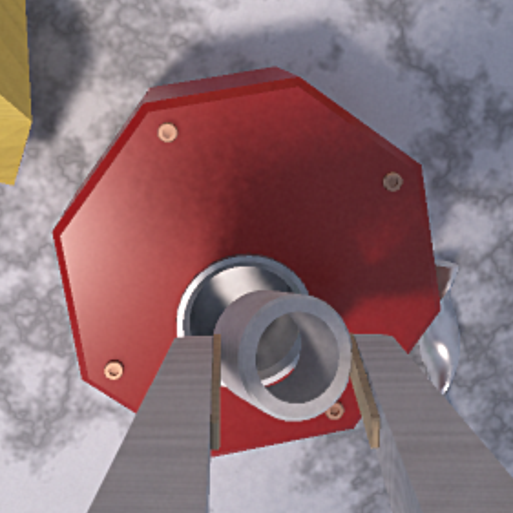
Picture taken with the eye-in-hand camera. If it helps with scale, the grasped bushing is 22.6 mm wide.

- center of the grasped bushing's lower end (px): [264, 345]
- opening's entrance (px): [246, 323]
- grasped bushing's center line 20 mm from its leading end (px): [297, 356]
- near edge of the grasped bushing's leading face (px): [247, 293]
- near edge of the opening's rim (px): [232, 270]
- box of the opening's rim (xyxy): [189, 268, 301, 376]
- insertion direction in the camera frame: [-0.09, -0.11, 0.99]
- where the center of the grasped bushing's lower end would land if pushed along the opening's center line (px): [260, 332]

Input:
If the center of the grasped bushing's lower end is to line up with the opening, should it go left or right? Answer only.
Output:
left

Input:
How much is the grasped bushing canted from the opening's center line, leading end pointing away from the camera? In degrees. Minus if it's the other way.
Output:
13

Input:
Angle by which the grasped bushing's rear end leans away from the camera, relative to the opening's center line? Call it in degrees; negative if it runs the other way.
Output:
-13

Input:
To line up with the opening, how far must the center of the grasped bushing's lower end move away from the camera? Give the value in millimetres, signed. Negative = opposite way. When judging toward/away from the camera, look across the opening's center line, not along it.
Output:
-2.9

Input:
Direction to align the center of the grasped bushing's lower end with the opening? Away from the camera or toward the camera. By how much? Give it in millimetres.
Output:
toward, 2.9 mm
